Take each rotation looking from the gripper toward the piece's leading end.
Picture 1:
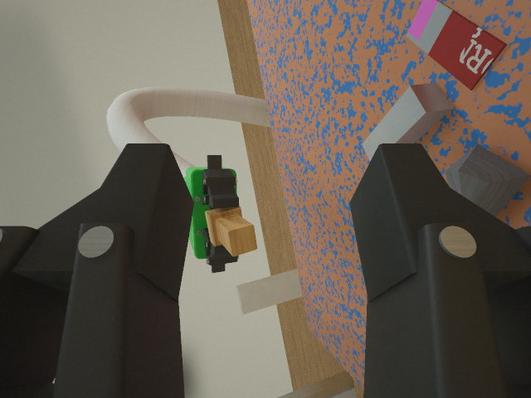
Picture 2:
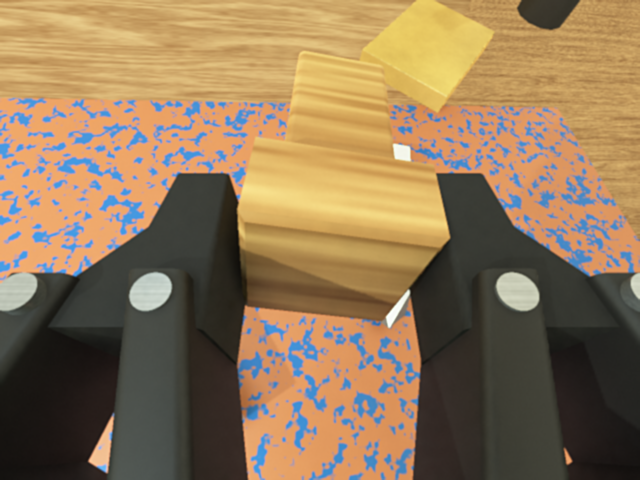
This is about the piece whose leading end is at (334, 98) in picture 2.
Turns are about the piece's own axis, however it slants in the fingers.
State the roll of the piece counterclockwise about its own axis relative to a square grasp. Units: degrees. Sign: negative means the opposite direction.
-9
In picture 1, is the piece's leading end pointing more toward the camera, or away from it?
toward
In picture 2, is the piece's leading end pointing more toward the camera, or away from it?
away
